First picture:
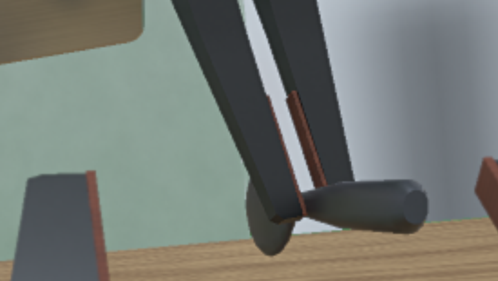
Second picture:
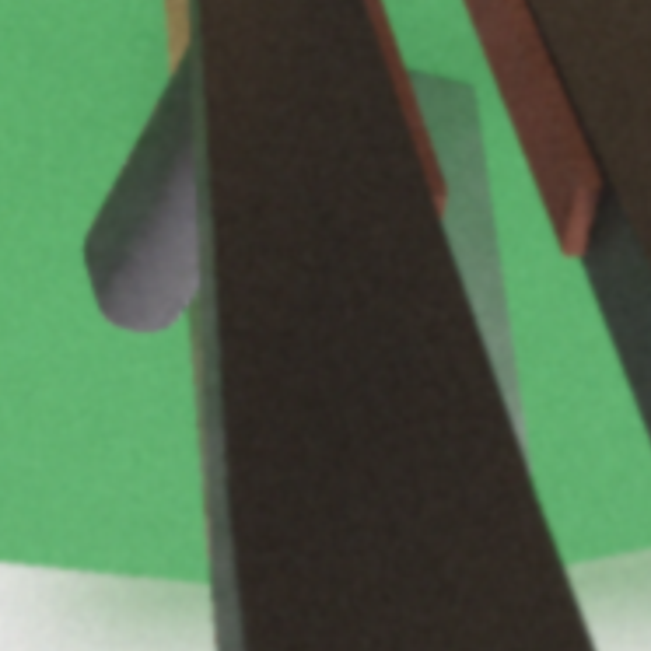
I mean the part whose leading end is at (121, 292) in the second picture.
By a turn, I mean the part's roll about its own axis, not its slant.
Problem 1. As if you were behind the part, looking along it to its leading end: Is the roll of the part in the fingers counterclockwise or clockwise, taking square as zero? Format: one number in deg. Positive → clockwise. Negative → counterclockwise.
-10
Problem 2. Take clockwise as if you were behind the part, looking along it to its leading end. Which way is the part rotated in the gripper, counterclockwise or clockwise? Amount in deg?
10° counterclockwise
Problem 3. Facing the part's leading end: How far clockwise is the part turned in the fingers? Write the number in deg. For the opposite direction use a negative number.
10
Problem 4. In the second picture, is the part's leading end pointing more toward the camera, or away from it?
Away
